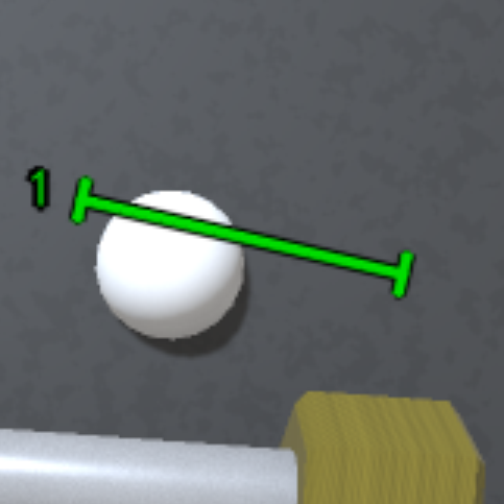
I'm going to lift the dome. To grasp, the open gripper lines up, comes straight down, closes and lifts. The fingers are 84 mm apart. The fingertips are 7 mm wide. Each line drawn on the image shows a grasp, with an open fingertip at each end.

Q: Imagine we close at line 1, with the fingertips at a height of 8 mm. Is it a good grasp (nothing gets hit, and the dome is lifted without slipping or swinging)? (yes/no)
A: no
